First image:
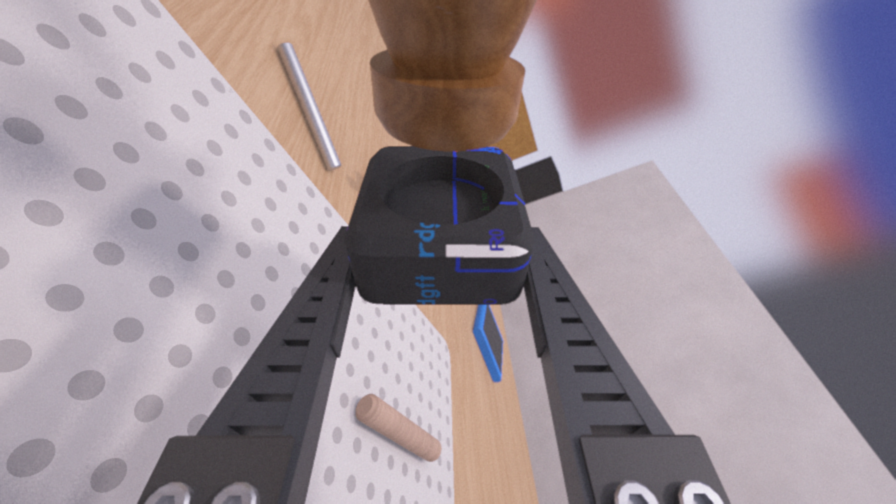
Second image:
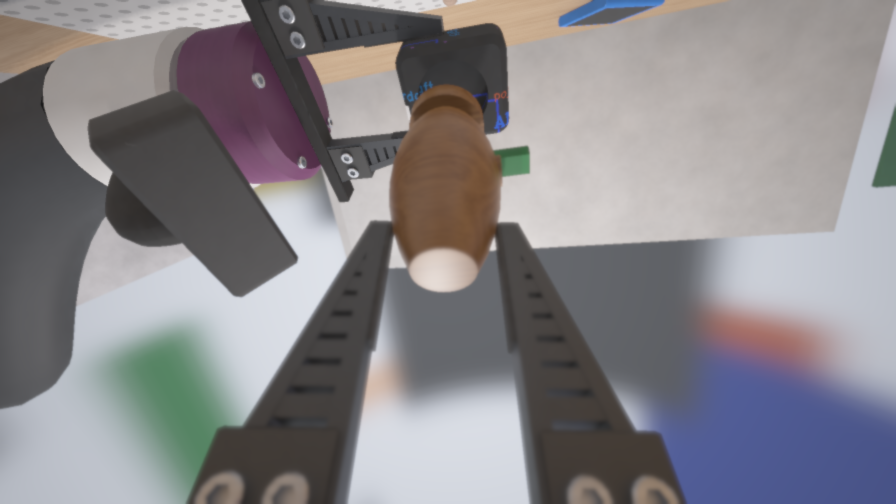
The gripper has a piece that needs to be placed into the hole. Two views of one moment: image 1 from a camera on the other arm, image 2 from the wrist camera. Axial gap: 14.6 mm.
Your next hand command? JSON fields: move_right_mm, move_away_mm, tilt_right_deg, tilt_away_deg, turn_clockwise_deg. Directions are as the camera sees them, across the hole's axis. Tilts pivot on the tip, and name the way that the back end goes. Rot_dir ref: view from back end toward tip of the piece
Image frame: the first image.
{"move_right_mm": -0.6, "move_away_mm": 2.1, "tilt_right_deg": -2, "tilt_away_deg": -1, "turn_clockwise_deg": 0}
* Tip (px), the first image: [445, 122]
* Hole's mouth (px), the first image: [442, 185]
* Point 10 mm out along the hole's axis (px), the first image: [442, 141]
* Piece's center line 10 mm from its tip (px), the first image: [448, 60]
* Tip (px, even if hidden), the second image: [446, 118]
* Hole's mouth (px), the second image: [453, 98]
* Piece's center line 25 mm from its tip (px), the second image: [445, 158]
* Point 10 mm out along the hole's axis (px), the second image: [452, 109]
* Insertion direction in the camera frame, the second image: [0.02, -0.72, 0.69]
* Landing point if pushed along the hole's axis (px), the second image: [447, 100]
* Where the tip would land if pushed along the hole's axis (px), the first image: [445, 191]
